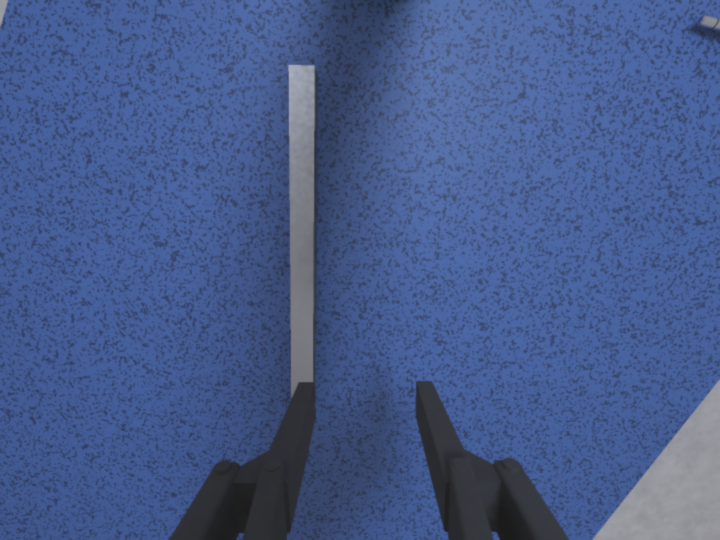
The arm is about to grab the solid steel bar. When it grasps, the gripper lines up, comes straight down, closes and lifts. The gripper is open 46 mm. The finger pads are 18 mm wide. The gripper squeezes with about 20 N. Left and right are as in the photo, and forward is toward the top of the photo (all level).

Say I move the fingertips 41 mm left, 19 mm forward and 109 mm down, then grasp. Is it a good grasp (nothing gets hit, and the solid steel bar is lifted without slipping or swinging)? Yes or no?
Yes

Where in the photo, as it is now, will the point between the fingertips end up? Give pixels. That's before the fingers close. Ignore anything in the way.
(309, 296)

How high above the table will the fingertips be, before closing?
13 mm

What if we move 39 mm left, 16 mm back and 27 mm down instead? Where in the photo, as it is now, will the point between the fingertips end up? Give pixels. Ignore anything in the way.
(293, 398)

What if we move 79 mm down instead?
(364, 334)

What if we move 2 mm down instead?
(365, 397)

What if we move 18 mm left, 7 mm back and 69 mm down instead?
(336, 350)
